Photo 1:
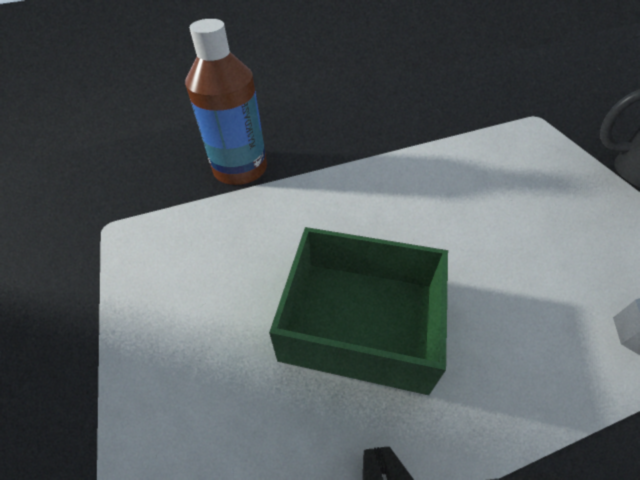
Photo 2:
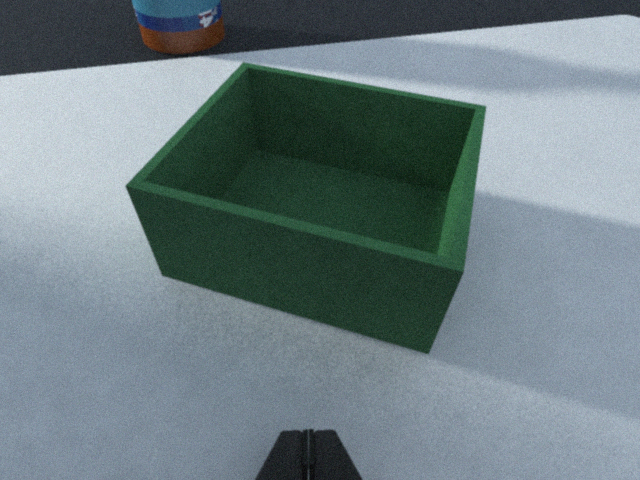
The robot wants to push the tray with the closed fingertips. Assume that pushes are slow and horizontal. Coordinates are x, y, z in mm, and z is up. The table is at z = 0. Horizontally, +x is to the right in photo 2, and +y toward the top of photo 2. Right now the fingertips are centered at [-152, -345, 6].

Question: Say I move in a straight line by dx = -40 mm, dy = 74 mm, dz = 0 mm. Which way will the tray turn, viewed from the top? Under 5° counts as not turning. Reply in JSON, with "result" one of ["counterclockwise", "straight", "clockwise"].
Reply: {"result": "clockwise"}
